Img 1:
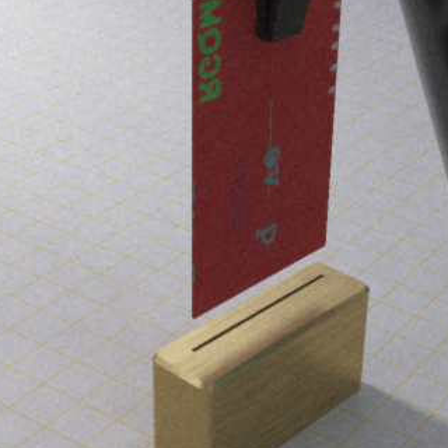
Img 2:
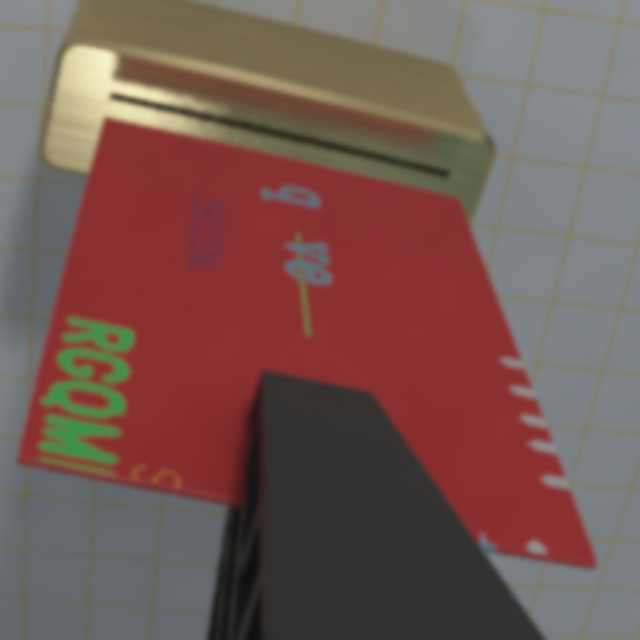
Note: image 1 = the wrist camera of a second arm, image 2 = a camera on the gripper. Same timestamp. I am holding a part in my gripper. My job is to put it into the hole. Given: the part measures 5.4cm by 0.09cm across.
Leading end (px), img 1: (262, 280)
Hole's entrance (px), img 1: (261, 310)
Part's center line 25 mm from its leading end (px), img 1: (265, 200)
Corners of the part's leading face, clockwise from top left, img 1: (195, 316), (320, 246), (322, 247), (198, 317)
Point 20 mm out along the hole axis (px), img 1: (263, 249)
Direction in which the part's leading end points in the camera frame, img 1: [-0.04, 0.87, 0.49]
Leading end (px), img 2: (284, 158)
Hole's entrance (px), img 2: (282, 134)
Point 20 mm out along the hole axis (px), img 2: (288, 184)
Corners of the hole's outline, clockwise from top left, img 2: (116, 92), (445, 169), (443, 177), (114, 101)
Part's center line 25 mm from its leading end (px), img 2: (291, 229)
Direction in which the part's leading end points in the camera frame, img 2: [-0.06, -0.49, 0.87]
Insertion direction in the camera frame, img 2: [-0.07, -0.49, 0.87]
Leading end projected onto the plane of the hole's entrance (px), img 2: (281, 134)
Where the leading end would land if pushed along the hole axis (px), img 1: (261, 311)
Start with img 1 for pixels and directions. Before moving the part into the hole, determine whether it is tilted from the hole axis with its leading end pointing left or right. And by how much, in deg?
0 deg
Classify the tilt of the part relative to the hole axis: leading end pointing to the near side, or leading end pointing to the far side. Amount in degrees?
0 deg
